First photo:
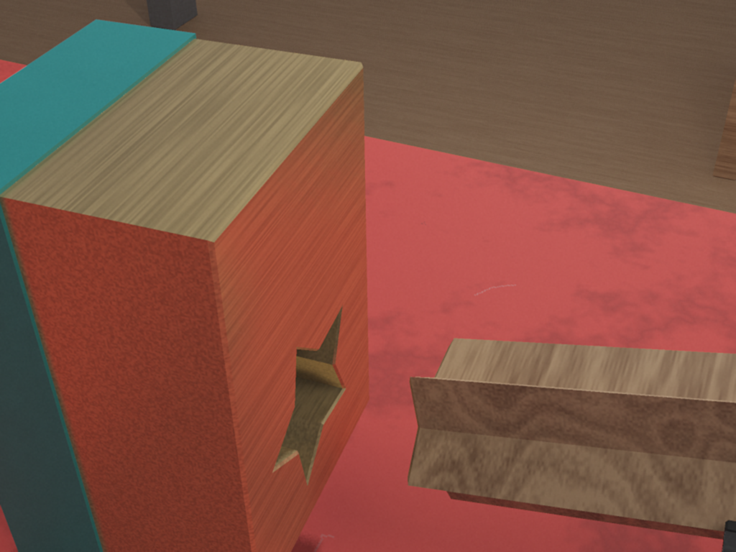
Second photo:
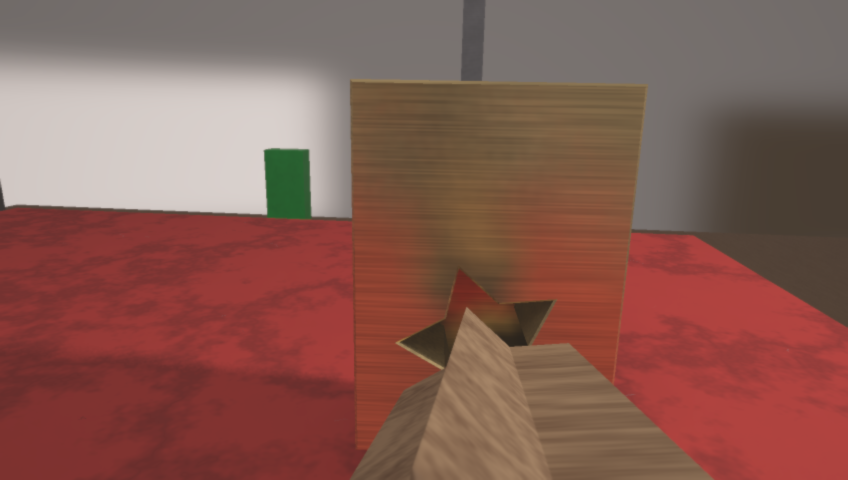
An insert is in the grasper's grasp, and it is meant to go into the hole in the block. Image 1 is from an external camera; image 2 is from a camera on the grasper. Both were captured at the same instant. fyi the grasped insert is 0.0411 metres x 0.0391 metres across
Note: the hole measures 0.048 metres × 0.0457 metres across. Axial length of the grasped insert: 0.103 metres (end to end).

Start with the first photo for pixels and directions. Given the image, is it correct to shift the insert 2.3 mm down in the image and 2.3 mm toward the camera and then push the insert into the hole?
Not yet. That move goes the wrong way. Tilt the insert's rear end 7° down in the image and 15° away from the camera, pivoting on its tip. Move the insert 2.3 mm down in the image and 2.3 mm away from the camera. Then push it straight in.

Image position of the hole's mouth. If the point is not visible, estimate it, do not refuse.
(314, 399)

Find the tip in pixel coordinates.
(436, 421)

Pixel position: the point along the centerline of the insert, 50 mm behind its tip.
(639, 442)

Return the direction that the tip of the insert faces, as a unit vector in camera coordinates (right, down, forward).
[-0.86, -0.02, 0.50]

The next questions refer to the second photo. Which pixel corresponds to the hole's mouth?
(482, 345)

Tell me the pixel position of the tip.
(493, 393)

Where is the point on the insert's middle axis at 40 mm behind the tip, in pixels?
(498, 452)

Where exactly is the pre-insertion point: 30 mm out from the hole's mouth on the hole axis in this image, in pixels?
(491, 397)

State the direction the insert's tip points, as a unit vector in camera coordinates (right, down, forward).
[0.11, 0.04, 0.99]

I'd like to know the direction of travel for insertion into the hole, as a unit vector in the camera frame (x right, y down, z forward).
[0.03, -0.24, 0.97]

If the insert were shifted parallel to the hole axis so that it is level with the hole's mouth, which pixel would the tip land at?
(483, 335)

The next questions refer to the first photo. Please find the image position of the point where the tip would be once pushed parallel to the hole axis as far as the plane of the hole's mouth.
(314, 390)

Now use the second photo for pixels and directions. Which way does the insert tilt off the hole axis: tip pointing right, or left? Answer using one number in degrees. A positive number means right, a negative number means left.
1

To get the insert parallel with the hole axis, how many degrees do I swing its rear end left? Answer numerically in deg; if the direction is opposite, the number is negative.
-1
